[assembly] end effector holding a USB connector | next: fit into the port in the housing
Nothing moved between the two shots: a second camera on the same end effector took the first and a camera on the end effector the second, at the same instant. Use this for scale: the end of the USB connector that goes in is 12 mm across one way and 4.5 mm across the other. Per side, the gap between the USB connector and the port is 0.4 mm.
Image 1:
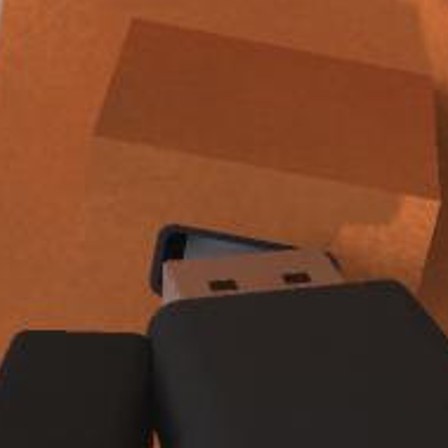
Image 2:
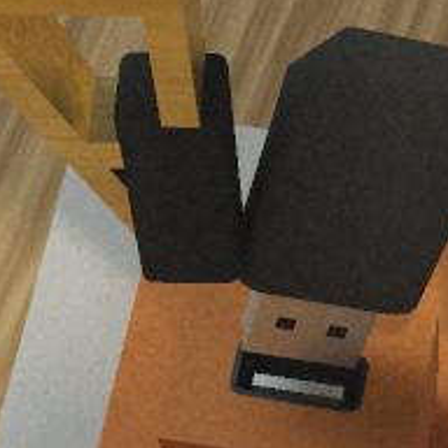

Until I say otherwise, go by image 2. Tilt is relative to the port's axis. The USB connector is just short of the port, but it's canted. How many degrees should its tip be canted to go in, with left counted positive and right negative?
-19°
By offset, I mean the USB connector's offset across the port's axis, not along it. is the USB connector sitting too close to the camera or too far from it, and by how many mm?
too far from the camera, 1.8 mm
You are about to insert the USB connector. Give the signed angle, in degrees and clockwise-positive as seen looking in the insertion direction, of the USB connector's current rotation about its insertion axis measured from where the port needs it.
-9°
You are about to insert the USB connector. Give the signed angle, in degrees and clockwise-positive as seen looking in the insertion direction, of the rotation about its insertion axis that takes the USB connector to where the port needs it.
+9°
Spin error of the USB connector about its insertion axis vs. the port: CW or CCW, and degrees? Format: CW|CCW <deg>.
CCW 9
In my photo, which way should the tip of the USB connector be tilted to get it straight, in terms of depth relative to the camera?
Away from the camera
